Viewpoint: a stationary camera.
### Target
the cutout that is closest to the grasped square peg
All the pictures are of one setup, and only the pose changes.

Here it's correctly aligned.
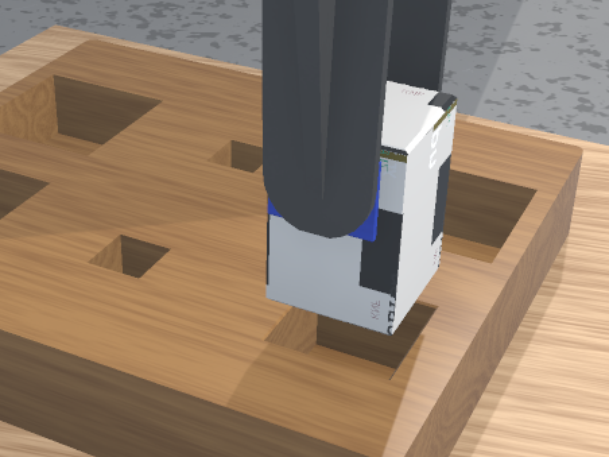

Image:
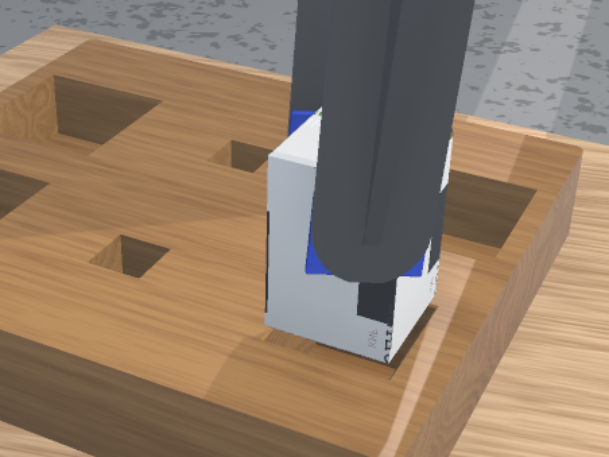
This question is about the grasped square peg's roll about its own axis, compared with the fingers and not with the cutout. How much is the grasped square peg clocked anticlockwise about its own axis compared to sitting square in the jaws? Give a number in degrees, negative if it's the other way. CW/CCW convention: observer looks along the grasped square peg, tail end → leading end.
-32
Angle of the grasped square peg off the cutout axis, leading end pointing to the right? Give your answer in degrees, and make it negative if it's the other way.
0
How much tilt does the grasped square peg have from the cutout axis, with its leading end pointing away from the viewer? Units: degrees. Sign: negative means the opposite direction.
0
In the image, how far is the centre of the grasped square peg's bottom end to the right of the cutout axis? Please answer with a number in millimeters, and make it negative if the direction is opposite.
-0.1
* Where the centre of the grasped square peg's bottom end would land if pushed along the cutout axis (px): [351, 322]

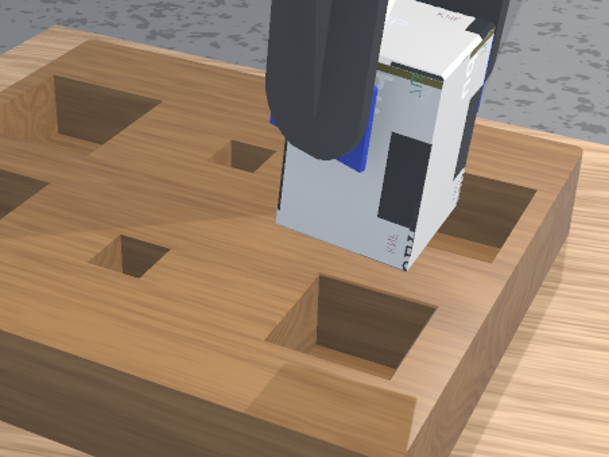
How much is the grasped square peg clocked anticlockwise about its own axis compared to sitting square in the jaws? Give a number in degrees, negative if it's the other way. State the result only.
+16
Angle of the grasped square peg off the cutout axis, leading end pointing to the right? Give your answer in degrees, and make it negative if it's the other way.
-5
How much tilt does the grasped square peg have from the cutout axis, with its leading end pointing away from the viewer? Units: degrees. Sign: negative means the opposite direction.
+3
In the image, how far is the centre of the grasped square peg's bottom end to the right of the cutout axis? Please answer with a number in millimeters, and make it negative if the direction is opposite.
+1.9
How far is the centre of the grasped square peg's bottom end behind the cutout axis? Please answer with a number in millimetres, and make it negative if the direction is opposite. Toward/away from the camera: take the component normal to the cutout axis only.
-2.4
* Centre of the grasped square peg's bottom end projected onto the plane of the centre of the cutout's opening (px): [360, 329]

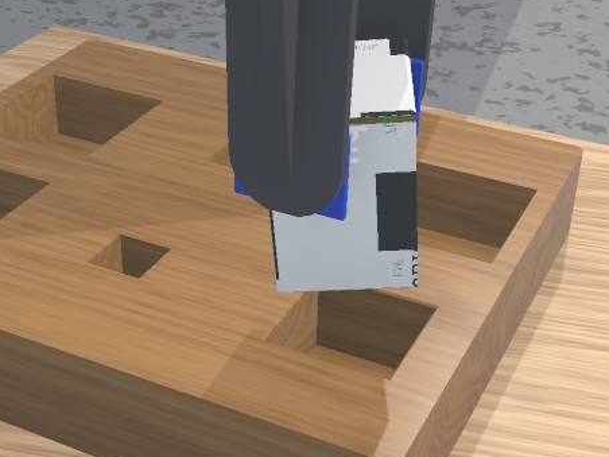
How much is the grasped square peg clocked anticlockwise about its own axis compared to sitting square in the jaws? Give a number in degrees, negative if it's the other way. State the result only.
+24
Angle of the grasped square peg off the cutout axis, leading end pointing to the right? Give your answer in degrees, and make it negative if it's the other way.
+5
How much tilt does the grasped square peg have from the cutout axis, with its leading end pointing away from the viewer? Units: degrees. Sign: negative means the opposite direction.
+6
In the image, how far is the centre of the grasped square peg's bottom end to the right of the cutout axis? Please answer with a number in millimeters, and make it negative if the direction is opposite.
-1.9
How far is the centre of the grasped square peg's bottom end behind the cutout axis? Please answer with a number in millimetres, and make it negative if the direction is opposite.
+1.1
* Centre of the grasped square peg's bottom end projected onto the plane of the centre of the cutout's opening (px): [342, 318]

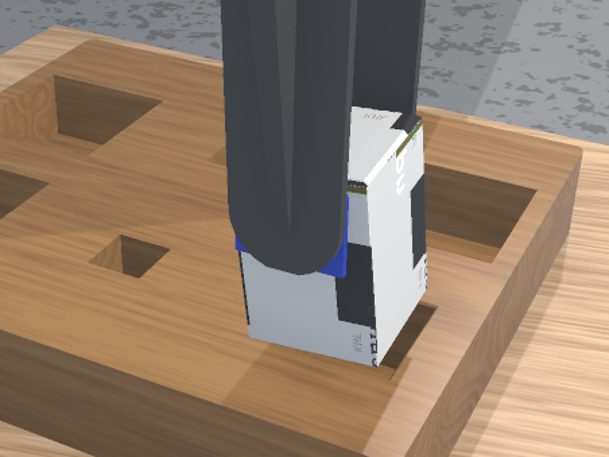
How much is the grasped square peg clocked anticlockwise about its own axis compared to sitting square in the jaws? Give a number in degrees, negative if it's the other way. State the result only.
0
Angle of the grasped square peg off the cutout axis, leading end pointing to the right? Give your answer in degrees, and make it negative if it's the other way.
+6
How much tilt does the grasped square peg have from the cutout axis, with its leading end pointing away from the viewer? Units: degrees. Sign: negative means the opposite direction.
+1
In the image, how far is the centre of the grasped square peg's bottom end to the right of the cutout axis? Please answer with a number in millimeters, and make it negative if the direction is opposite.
-2.5
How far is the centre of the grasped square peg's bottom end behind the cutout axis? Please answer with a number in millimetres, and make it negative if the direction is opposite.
-8.1
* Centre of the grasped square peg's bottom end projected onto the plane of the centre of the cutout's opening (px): [338, 345]

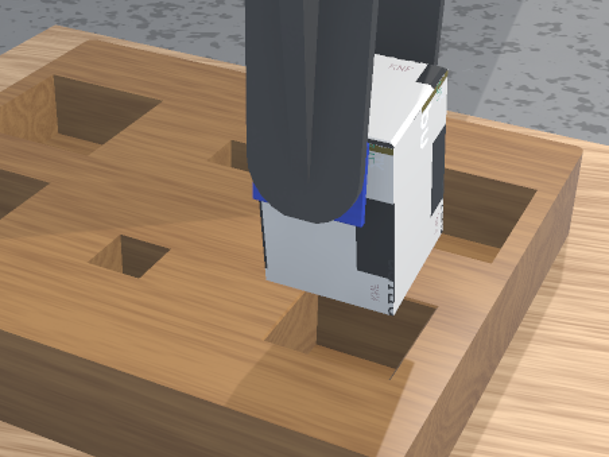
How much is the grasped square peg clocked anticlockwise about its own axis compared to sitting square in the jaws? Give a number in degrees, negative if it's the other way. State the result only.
0
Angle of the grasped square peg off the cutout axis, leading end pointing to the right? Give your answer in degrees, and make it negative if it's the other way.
+4
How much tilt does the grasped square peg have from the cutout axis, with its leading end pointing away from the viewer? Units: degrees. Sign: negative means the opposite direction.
+8
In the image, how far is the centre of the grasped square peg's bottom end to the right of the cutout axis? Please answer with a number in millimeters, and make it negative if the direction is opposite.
0.0
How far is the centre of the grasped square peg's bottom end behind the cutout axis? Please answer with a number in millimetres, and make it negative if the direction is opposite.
0.0
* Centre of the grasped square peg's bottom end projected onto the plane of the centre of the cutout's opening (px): [351, 322]

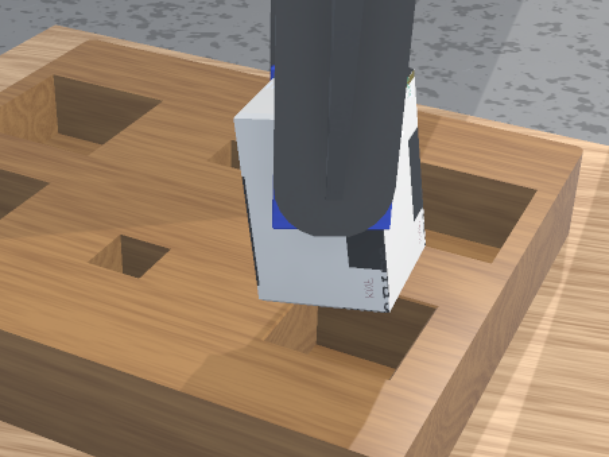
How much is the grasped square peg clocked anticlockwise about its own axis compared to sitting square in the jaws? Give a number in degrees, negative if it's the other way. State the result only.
-22
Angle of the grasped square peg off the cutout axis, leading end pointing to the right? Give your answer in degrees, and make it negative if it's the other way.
+8
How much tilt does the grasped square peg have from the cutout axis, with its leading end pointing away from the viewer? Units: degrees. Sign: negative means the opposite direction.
-4
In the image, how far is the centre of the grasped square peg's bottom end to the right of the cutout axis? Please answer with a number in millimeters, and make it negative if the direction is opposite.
-2.1
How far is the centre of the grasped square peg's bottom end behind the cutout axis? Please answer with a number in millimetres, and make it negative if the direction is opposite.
+0.3
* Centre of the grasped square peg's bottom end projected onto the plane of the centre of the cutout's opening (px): [342, 321]

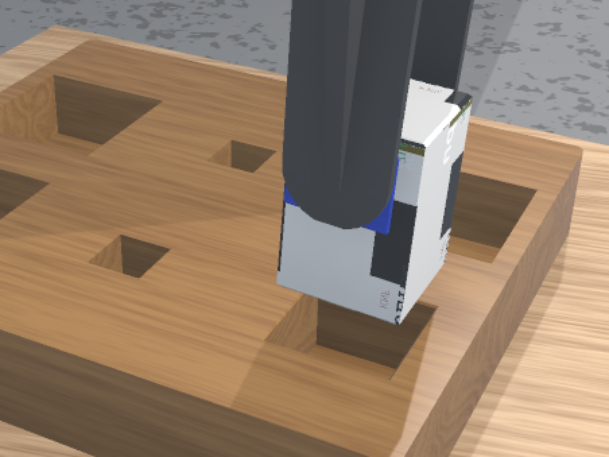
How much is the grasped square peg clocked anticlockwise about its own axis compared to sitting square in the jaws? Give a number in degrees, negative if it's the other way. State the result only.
0
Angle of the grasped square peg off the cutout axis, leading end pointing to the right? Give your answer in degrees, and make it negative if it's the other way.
-3
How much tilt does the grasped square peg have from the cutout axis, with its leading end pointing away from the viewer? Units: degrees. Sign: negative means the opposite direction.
-1
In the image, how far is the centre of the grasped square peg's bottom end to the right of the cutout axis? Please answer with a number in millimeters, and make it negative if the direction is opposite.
+1.6
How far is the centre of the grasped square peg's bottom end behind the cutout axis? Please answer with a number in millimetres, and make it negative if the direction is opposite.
+6.0
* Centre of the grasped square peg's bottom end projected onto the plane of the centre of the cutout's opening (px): [360, 306]
